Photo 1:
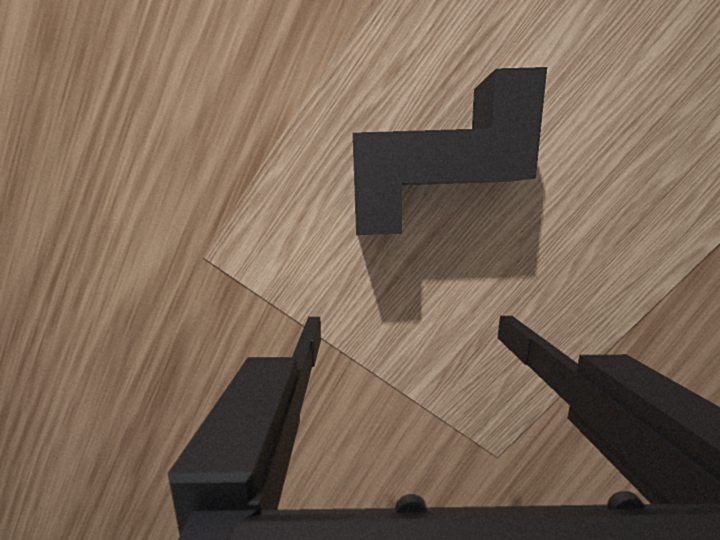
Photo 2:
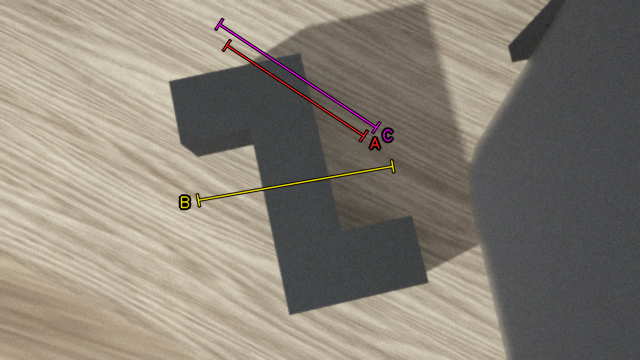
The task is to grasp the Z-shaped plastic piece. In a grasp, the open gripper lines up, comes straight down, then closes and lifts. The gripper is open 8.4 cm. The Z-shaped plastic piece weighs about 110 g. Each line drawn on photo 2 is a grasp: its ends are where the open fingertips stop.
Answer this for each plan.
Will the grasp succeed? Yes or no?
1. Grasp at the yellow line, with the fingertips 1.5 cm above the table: Yes
